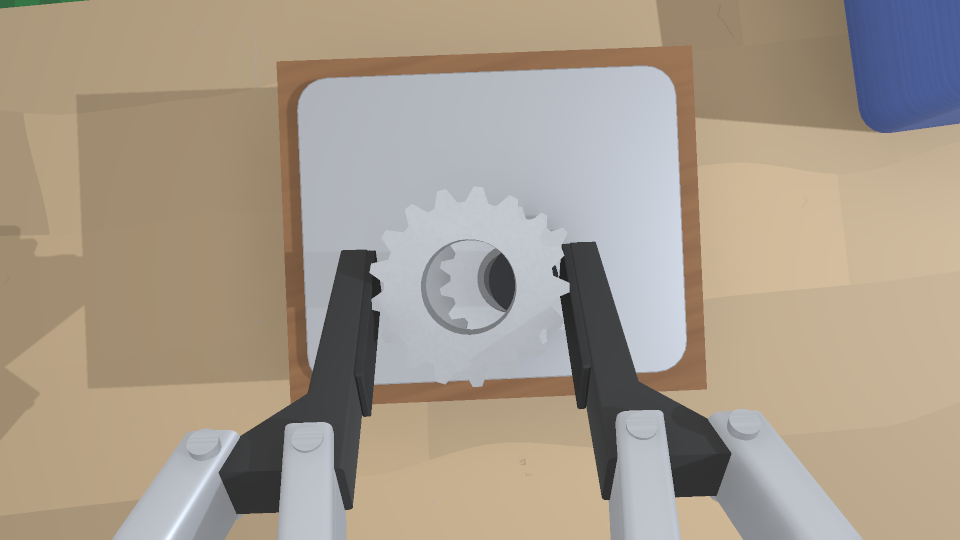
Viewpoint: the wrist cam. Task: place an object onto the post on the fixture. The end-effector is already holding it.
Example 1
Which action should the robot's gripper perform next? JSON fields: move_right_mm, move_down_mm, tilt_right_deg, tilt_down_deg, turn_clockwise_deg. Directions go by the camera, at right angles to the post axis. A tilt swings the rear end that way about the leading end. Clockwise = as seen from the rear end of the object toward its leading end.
{"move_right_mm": 10.2, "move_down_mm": -0.9, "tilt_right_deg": 2, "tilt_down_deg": -1, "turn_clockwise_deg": 0}
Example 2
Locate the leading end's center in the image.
(470, 284)
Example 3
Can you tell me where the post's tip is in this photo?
(523, 279)
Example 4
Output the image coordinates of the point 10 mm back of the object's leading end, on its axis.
(468, 287)
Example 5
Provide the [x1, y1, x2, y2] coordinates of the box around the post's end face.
[488, 245, 558, 314]
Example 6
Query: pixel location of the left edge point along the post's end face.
(488, 279)
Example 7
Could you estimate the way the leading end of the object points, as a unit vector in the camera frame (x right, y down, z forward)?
[0.02, -0.02, 1.00]
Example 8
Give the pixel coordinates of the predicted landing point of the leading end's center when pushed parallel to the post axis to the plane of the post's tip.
(470, 284)
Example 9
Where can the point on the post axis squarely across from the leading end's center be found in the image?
(524, 280)
